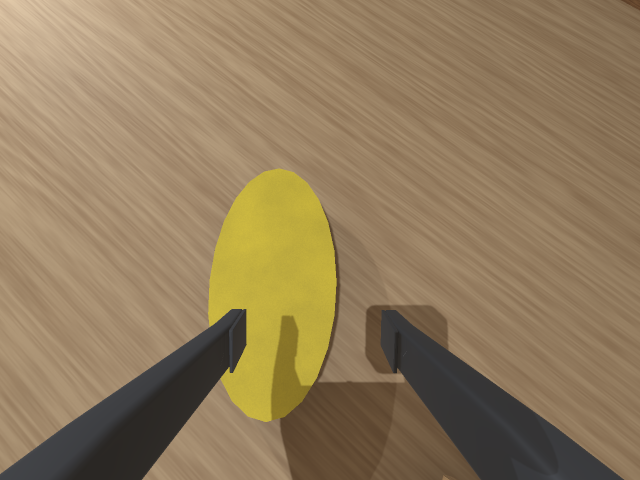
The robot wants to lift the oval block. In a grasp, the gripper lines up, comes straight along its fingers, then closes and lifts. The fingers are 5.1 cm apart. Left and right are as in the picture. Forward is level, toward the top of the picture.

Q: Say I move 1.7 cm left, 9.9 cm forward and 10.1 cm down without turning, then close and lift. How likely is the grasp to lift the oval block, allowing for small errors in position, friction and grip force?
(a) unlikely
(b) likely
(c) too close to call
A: a

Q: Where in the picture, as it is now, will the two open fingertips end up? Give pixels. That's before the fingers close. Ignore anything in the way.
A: [255, 202] and [326, 202]

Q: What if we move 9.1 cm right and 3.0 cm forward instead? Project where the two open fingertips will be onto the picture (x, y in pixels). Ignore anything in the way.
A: [474, 251] and [598, 253]

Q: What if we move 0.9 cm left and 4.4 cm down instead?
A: [242, 336] and [347, 337]

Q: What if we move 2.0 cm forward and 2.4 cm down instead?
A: [258, 288] and [369, 289]

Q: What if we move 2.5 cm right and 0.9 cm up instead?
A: [312, 324] and [453, 325]
